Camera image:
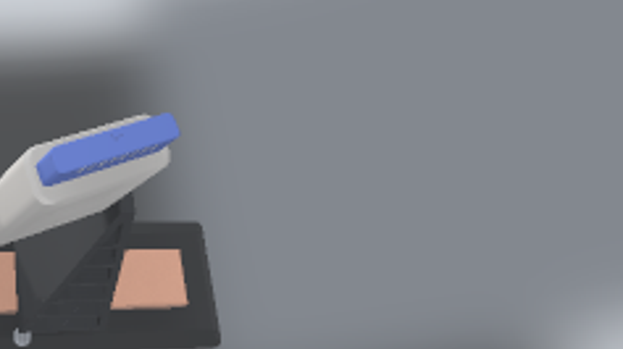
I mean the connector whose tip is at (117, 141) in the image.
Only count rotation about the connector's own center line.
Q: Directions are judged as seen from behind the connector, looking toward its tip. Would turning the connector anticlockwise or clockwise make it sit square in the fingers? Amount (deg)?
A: 16.8° anticlockwise
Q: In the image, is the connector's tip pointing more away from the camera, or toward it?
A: toward
